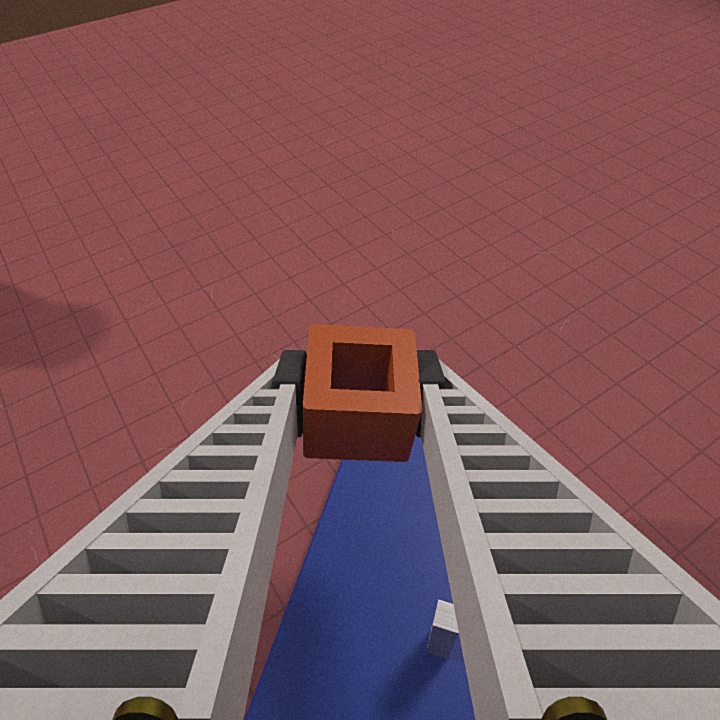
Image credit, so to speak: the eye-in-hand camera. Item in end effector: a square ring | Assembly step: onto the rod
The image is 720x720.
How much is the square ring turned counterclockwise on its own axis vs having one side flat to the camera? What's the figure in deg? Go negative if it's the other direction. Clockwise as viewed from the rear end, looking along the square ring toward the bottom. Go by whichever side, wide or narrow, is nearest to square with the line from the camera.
5.5

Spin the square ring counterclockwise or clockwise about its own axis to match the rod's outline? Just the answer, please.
clockwise

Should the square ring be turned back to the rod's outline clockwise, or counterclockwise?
clockwise

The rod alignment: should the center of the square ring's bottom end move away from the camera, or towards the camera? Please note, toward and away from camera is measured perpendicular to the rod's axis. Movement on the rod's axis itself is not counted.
towards

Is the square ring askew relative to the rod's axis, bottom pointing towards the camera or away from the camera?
towards

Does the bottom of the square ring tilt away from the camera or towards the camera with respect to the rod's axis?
towards

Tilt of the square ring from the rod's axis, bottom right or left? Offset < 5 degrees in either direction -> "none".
left

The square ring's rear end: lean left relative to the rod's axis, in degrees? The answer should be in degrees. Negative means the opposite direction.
-6.1

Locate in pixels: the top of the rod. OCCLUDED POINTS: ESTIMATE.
(448, 616)

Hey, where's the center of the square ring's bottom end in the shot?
(356, 417)

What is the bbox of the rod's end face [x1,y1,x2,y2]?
[432, 599, 463, 633]

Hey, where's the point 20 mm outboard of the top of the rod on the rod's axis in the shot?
(456, 589)

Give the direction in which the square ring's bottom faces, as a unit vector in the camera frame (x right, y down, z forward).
[-0.08, 0.66, 0.75]

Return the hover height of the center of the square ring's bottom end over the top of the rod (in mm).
28 mm

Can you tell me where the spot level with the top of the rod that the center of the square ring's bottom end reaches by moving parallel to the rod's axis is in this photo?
(360, 472)

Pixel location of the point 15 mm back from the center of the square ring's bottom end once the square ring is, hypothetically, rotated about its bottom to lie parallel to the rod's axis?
(353, 380)

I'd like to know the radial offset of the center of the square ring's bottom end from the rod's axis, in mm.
44 mm
